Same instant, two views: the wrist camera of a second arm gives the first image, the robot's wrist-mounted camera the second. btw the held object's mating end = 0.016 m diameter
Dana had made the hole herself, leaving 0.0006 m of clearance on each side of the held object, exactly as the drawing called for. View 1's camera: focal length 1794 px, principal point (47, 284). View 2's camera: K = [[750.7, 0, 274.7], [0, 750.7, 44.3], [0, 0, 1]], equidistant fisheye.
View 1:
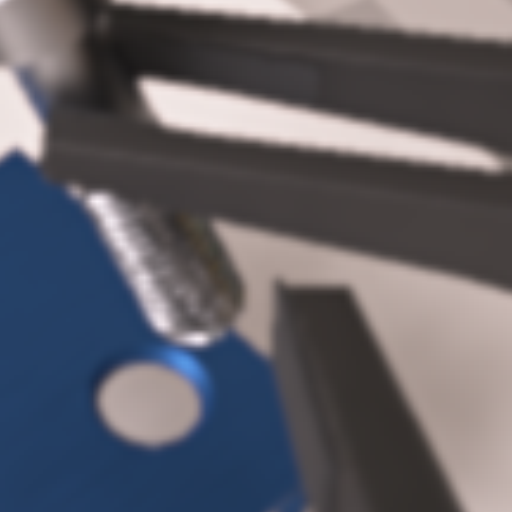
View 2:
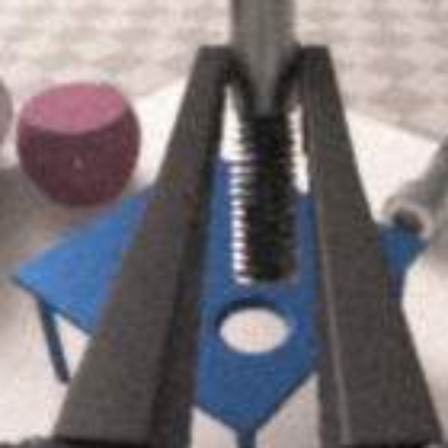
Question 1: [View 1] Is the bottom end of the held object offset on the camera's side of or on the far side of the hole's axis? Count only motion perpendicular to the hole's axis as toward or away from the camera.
Far side
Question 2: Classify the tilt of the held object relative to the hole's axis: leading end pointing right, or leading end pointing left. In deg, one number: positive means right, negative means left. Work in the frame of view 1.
+26
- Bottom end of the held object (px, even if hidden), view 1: (202, 307)
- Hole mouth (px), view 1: (151, 394)
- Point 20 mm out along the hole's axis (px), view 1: (161, 323)
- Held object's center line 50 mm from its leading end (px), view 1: (83, 91)
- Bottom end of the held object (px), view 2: (267, 278)
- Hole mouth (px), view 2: (253, 323)
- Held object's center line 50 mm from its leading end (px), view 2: (263, 66)
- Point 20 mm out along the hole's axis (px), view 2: (252, 266)
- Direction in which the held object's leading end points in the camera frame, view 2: [0.02, 1.00, -0.03]
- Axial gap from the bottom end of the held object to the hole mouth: 21.5 mm
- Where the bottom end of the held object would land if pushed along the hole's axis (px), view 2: (267, 340)
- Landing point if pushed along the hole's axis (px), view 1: (188, 383)
